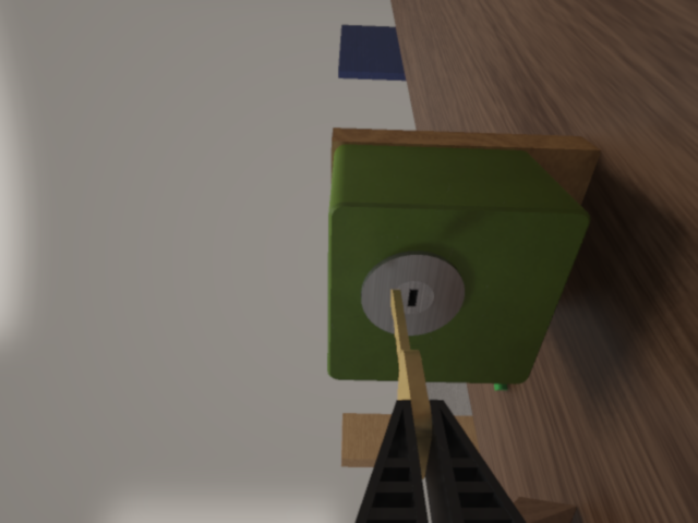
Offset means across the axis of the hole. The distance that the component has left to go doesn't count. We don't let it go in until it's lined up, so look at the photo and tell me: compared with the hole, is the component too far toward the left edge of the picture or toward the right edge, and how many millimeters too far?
Toward the left edge, 4.5 mm
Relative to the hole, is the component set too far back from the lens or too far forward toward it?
Too far forward toward the lens, 8.5 mm.
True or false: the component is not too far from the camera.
True
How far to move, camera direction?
8.5 mm away from the camera.
